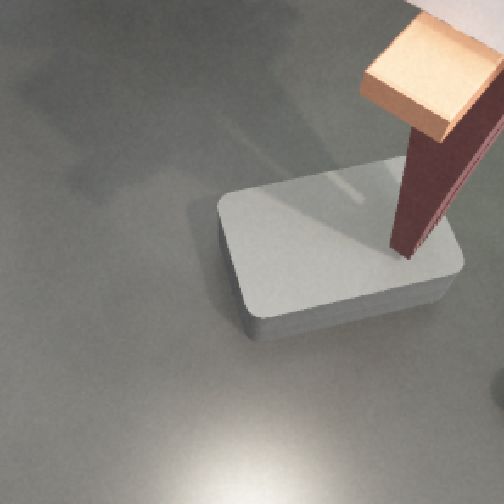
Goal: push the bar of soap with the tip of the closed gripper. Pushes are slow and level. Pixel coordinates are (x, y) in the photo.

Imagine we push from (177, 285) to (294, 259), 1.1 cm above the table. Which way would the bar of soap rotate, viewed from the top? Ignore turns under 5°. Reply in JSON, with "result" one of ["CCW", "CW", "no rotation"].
{"result": "no rotation"}
